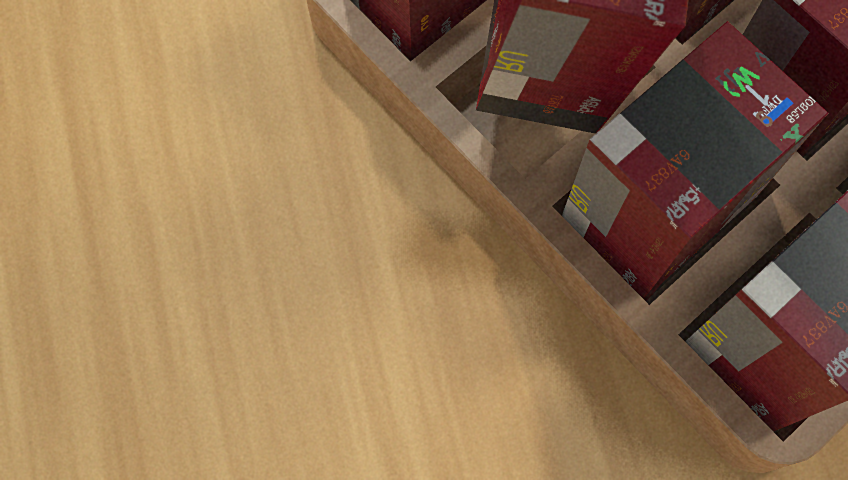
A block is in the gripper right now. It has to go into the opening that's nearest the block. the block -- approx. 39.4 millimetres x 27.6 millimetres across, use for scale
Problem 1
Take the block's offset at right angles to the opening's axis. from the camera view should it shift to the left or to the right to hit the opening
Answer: to the right

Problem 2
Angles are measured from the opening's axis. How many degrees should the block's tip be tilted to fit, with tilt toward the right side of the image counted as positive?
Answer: 7°

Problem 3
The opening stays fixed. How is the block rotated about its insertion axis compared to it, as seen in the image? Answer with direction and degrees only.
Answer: counterclockwise 39 degrees

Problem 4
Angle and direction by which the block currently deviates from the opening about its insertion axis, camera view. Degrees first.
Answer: 39° counterclockwise

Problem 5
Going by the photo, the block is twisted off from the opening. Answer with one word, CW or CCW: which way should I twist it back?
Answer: CW

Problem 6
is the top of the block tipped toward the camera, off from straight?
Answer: yes

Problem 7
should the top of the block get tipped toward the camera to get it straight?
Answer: no

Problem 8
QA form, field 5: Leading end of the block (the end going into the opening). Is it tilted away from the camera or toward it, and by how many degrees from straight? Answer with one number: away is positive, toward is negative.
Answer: 4°
